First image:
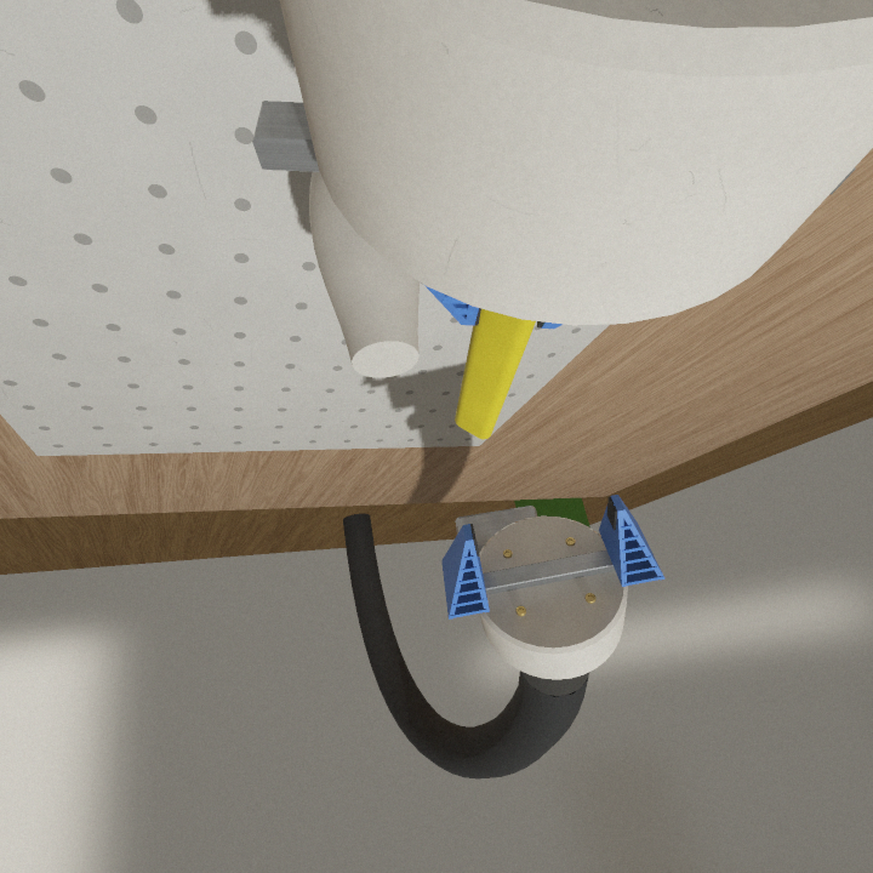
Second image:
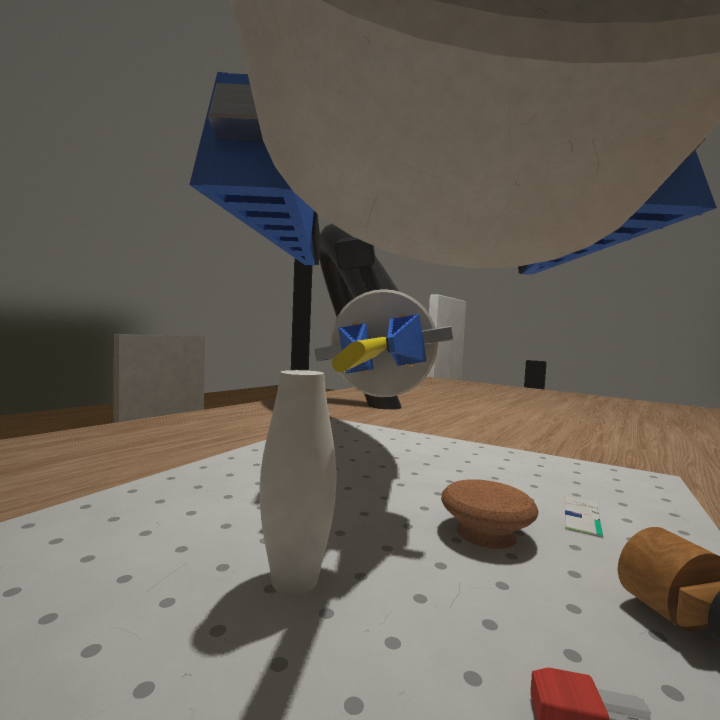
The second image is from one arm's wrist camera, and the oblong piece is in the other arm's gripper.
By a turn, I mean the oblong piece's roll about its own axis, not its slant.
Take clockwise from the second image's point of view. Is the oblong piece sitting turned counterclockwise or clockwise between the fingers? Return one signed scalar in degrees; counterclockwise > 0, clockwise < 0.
30
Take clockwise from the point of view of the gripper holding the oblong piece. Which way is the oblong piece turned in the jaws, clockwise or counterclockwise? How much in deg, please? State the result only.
Clockwise, 30°
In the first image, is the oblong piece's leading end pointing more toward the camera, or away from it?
Away
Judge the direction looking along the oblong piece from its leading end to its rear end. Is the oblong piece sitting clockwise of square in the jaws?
No
